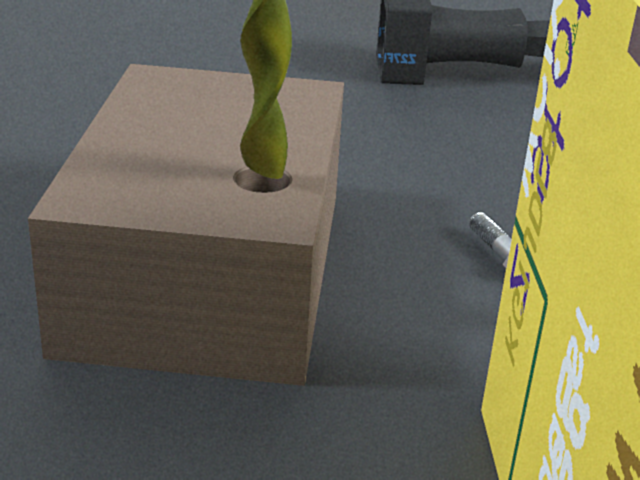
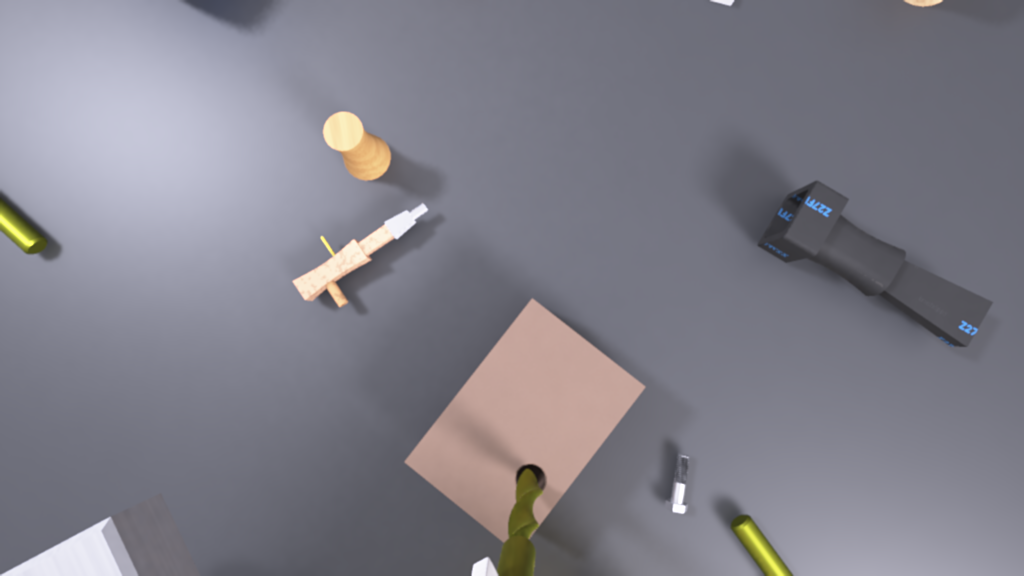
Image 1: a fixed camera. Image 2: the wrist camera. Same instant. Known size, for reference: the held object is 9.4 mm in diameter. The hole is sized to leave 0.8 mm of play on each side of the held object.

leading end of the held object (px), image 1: [263, 168]
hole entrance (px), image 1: [262, 178]
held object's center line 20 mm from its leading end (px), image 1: [265, 81]
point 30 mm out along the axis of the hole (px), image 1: [266, 34]
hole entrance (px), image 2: [530, 479]
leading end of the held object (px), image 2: [531, 481]
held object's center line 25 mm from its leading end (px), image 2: [525, 513]
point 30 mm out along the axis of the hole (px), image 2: [532, 505]
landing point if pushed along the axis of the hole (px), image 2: [530, 479]
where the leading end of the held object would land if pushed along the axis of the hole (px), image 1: [263, 178]
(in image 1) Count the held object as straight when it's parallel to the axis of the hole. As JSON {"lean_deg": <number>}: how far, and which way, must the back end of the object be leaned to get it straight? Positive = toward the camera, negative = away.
{"lean_deg": -9}
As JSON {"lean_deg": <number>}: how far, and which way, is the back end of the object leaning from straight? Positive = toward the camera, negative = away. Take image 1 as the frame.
{"lean_deg": 9}
